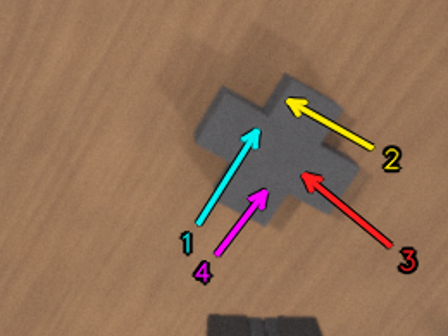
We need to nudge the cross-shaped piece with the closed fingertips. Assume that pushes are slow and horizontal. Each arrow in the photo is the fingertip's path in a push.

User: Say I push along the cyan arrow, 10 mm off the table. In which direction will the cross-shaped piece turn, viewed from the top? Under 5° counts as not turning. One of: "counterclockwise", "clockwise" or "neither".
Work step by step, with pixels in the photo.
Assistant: The push goes from (199, 222) to (256, 131).
In the photo, it goes mostly up.
The center of mass is at (275, 149).
The push's line passes left of the center of mass.
Pushing up, left of the center of mass, turns it clockwise.
Answer: clockwise
